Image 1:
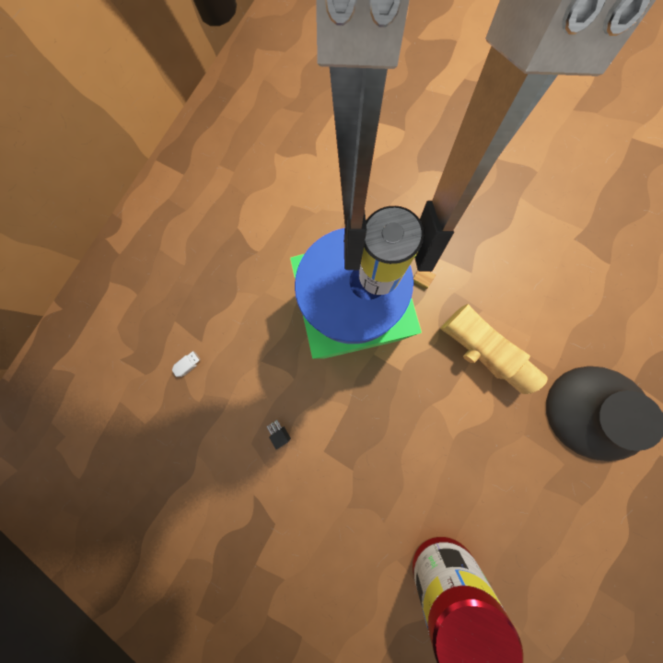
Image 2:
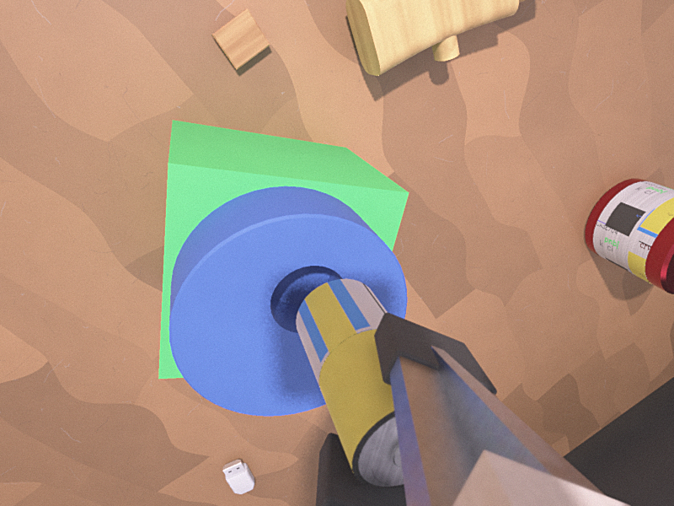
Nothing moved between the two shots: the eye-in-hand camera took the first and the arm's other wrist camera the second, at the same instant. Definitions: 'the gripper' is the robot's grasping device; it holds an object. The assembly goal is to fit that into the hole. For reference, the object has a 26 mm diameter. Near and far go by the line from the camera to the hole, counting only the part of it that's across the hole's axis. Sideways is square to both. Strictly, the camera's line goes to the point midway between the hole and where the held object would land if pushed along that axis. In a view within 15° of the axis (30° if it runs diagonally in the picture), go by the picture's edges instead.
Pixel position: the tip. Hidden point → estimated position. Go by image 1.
(379, 275)
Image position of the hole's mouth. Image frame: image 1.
(368, 281)
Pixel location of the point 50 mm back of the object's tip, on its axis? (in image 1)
(392, 233)
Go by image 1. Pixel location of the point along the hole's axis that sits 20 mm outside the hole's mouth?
(370, 270)
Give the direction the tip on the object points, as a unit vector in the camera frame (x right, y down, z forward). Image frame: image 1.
[0.10, 0.11, 0.99]
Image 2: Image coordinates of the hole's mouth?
(309, 300)
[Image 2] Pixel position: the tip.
(337, 315)
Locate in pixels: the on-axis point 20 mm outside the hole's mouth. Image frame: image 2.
(326, 335)
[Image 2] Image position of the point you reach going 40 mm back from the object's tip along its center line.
(390, 412)
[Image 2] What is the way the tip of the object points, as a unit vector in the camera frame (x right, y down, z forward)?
[-0.32, -0.45, 0.83]
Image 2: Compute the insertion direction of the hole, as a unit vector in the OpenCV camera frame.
[-0.31, -0.45, 0.83]
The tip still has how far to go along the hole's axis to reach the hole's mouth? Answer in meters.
0.0171 m
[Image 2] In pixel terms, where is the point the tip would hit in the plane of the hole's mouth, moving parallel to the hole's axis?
(321, 287)
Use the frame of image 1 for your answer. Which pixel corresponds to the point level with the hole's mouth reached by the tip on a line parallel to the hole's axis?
(377, 283)
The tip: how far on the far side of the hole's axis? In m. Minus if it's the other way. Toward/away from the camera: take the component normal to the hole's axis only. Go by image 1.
-0.0005
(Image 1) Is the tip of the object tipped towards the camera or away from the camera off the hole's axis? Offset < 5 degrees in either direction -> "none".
none
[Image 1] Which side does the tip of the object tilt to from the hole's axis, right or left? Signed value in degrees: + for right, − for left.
0
